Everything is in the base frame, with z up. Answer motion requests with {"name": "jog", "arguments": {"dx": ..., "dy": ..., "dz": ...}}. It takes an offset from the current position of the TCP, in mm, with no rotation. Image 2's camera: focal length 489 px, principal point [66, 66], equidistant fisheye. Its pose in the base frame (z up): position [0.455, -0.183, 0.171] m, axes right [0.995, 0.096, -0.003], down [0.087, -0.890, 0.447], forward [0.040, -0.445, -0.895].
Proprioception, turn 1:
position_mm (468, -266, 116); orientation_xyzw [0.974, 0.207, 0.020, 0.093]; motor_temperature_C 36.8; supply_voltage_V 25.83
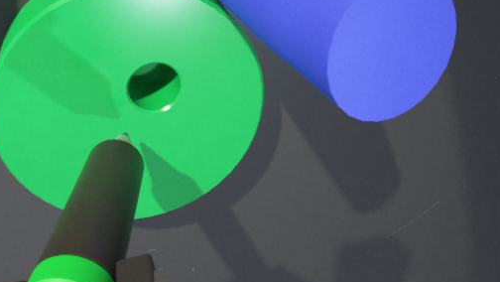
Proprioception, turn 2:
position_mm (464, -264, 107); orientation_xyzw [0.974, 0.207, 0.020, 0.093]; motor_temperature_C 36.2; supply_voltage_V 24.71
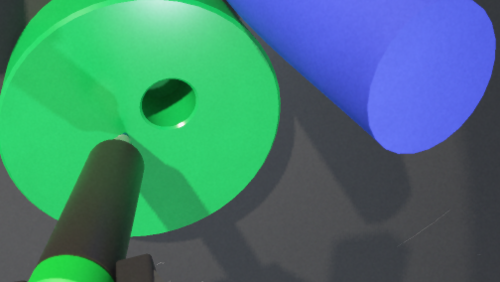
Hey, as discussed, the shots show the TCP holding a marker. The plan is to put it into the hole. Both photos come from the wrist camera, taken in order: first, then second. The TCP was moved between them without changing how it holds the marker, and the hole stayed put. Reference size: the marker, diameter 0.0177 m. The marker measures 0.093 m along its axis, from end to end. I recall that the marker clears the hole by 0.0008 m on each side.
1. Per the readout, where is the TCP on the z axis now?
107 mm
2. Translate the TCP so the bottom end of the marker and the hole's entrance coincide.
{"name": "jog", "arguments": {"dx": 13, "dy": 13, "dz": 0}}
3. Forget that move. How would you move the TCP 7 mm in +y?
{"name": "jog", "arguments": {"dx": 0, "dy": 7, "dz": 0}}
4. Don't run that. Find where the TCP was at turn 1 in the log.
(468, -266, 116)
